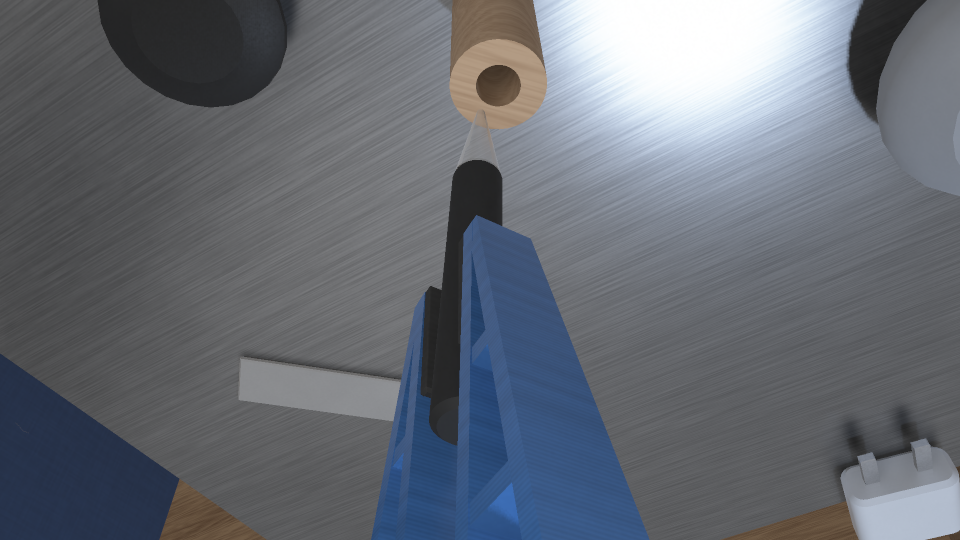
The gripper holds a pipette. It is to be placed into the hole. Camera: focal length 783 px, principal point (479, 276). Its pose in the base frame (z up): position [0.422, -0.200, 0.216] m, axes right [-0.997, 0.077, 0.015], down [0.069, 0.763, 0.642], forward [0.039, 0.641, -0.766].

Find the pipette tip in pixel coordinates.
(480, 113)

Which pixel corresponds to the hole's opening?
(498, 86)

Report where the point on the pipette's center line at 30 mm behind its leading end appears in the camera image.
(477, 189)

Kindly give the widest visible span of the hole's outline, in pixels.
45 px

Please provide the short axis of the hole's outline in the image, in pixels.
41 px

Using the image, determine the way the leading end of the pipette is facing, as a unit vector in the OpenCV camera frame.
[0.02, -0.62, 0.79]

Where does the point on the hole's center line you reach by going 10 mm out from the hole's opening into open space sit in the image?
(499, 107)

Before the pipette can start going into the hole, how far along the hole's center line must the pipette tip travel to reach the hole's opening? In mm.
17 mm

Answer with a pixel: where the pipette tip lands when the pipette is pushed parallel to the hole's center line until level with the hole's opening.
(479, 76)

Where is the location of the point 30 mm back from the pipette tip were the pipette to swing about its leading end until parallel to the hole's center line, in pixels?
(483, 194)

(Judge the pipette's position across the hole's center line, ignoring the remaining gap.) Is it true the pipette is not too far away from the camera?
Yes

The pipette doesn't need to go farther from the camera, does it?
Yes, it does.

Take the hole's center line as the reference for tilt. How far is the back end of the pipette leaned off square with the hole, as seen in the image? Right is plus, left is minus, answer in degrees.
-2°

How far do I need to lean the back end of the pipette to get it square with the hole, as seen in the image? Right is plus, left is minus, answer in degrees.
2°

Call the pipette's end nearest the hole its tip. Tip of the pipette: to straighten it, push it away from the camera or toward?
Toward

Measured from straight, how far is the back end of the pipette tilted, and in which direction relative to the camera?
2°, toward the camera

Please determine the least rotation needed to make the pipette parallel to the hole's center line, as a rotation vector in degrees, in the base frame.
[-2, -2, 0]

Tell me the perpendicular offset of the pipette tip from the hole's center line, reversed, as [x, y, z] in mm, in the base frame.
[-4.0, 2.6, 0.0]

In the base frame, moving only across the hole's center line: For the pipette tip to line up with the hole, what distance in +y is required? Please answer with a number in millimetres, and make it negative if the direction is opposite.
3
